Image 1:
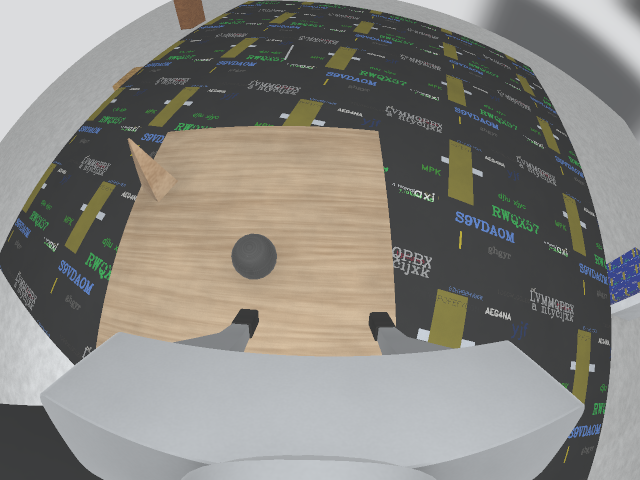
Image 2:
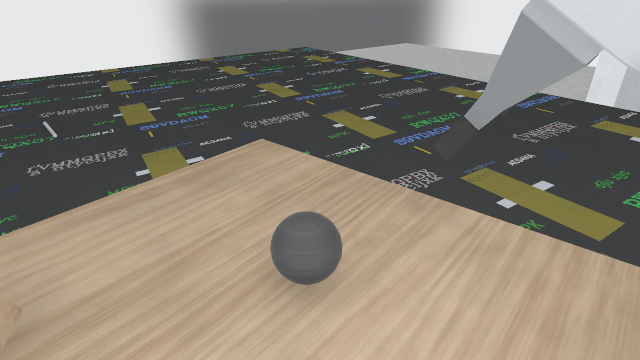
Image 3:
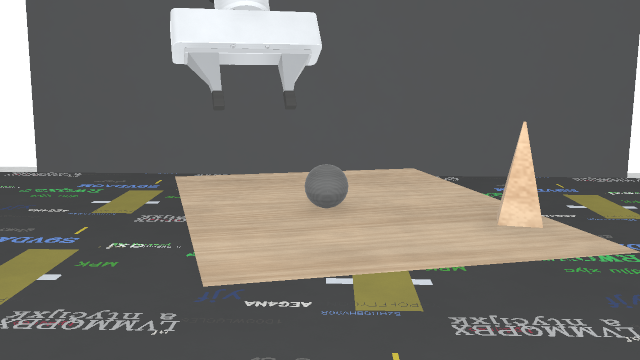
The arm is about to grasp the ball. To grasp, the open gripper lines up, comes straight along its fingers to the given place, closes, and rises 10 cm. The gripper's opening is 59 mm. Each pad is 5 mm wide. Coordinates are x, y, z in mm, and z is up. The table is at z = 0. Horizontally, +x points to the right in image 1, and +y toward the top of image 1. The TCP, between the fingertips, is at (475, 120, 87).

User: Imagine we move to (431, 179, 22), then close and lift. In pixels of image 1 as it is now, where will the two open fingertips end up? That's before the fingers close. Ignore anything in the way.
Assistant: (228, 258) and (296, 260)

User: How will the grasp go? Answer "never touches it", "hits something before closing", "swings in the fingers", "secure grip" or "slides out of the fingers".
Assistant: secure grip
